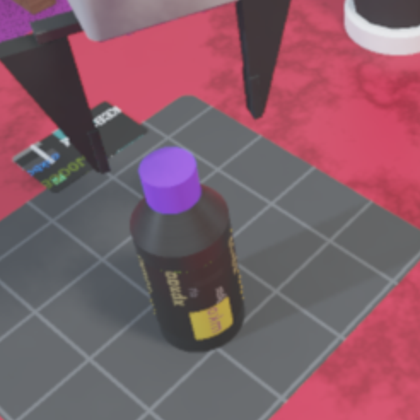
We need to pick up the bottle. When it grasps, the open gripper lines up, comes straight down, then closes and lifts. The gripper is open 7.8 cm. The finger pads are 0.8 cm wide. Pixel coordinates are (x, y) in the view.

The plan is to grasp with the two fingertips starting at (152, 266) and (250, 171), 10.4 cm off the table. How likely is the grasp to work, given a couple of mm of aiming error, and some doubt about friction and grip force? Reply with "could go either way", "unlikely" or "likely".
unlikely
